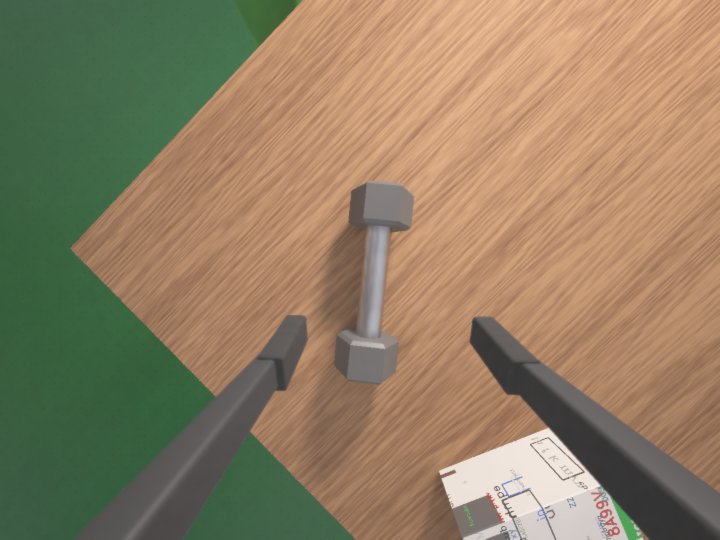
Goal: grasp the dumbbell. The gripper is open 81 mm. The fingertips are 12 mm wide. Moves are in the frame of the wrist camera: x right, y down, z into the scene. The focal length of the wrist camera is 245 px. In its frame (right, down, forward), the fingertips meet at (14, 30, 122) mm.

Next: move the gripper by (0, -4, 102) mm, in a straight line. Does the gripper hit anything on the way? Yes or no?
No

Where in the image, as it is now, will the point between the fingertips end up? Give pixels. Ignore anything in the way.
(375, 297)
